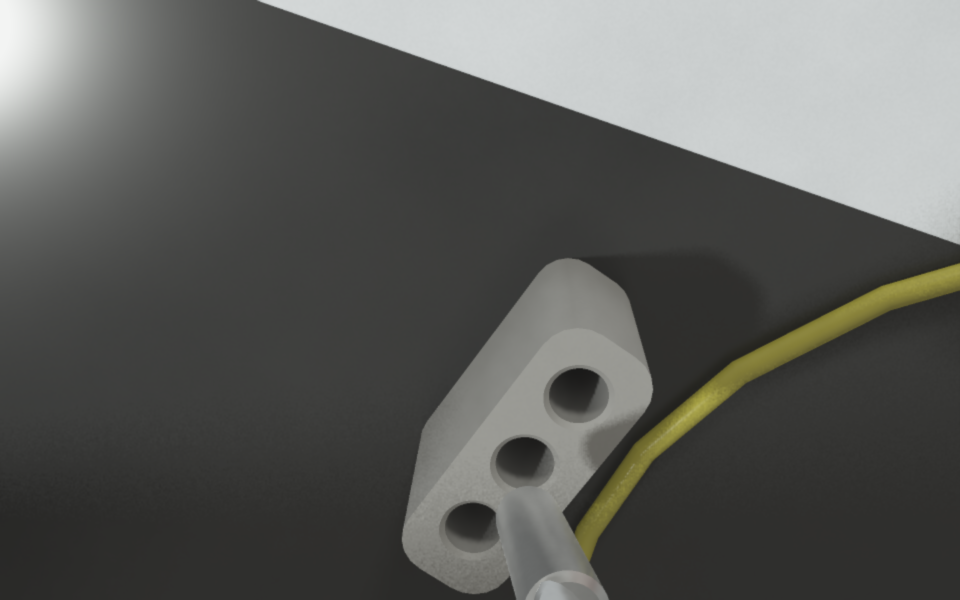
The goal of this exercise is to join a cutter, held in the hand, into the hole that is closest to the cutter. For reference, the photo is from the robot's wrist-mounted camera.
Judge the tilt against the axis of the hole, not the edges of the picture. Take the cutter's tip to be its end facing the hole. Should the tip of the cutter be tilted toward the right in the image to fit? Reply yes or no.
yes

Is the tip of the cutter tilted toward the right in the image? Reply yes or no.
no

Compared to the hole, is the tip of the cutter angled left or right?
Left.

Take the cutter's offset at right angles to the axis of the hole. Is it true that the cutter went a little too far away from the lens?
No

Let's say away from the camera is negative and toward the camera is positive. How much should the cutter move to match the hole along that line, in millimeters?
-2.3 mm

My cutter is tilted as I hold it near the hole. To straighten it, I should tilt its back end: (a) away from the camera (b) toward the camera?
a

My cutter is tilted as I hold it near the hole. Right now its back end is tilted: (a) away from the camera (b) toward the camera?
b
